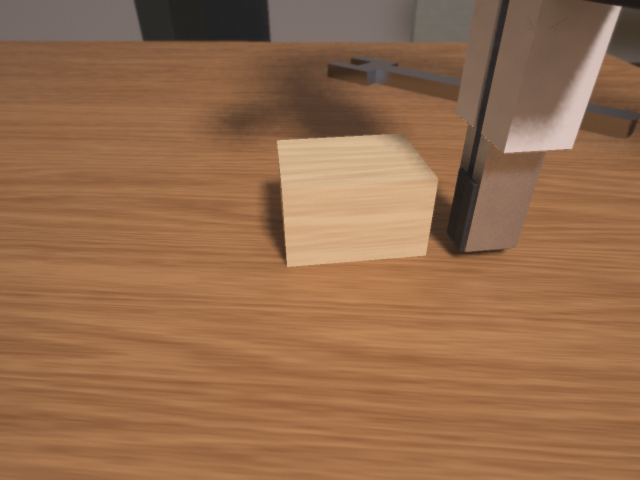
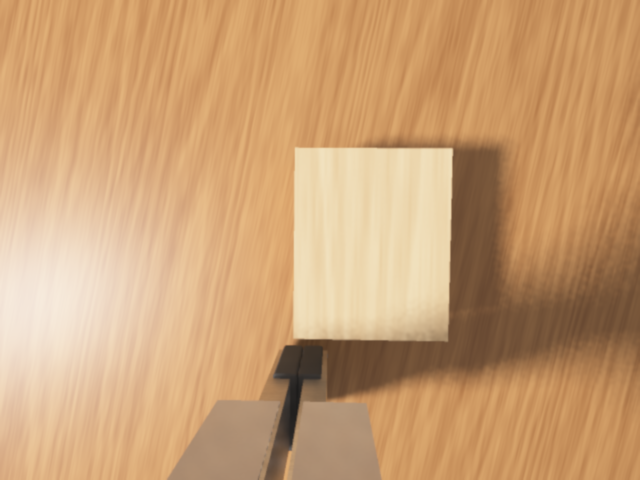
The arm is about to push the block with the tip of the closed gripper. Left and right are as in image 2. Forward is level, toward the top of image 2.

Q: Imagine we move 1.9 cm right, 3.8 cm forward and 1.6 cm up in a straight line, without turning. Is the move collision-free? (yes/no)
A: no
